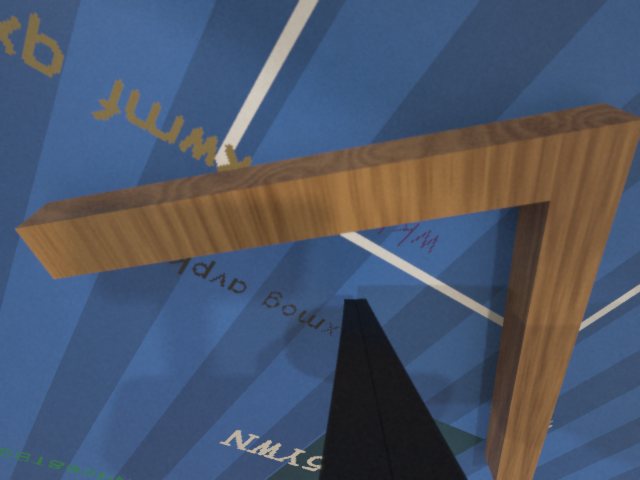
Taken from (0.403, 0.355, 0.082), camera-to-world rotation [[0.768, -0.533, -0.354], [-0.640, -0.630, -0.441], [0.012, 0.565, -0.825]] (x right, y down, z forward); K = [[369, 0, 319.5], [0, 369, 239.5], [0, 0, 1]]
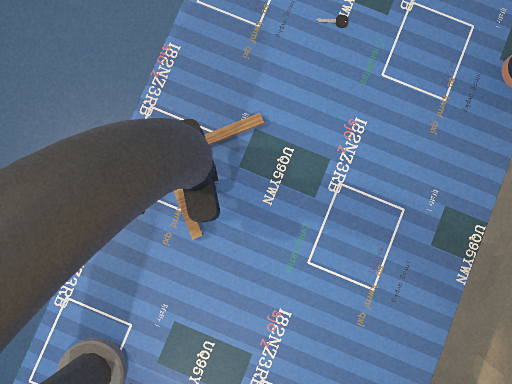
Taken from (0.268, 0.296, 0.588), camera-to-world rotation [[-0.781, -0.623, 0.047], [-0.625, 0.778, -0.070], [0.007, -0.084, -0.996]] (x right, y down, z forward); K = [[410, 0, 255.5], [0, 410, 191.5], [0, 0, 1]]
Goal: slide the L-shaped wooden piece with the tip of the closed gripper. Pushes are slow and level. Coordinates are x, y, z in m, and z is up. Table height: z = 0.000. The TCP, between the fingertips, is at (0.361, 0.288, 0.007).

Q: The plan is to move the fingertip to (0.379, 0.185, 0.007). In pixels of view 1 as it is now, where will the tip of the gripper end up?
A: (546, 436)

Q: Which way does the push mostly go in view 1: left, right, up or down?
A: right

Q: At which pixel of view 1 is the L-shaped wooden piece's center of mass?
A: (443, 301)

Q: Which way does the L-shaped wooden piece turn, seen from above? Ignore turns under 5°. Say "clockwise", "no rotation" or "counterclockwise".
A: counterclockwise

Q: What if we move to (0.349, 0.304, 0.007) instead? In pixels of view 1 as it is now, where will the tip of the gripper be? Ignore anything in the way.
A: (284, 306)

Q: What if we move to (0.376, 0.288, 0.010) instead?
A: (399, 296)

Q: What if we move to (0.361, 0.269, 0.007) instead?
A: (390, 347)

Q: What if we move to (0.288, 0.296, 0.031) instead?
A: (146, 472)

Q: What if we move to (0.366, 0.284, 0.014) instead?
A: (379, 333)
